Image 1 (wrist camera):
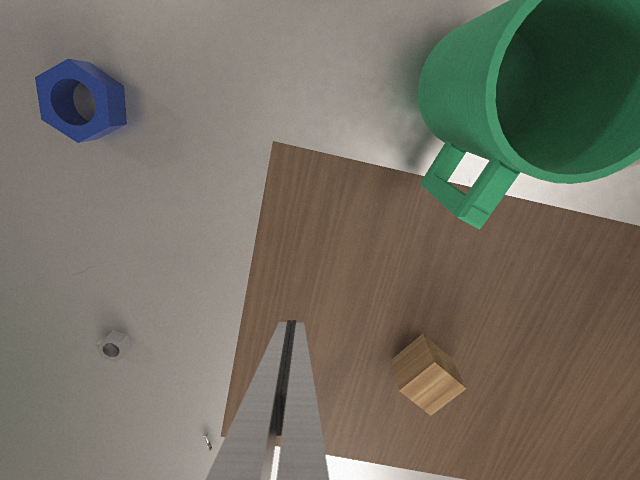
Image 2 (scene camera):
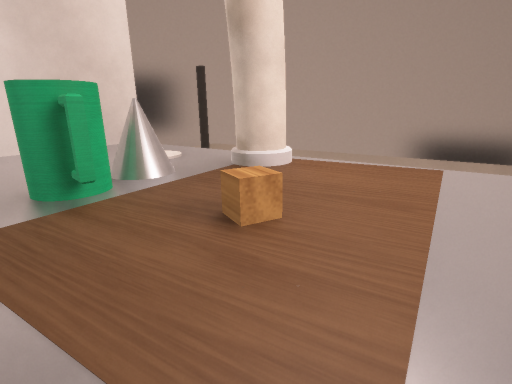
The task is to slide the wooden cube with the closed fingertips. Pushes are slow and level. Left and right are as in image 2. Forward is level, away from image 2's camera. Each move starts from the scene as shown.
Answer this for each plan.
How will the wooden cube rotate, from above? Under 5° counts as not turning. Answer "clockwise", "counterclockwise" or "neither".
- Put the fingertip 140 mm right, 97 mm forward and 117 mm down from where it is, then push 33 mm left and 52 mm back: counterclockwise
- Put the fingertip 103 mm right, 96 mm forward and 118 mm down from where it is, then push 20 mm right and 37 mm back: neither
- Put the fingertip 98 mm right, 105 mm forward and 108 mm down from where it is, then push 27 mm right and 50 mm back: neither
